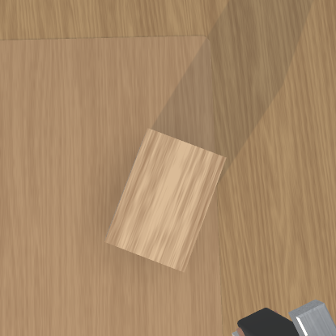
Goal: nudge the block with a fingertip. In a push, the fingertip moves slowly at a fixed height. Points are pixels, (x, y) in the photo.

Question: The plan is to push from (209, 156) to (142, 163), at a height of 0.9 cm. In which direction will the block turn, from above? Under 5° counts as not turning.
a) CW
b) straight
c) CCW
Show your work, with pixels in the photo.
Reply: In the photo, it goes mostly left.
The center of mass is at (159, 201). Projected to the push's height, it's at (155, 202).
The push's line passes above the center of mass.
Pushing left, above the center of mass, turns it counterclockwise.
Answer: c
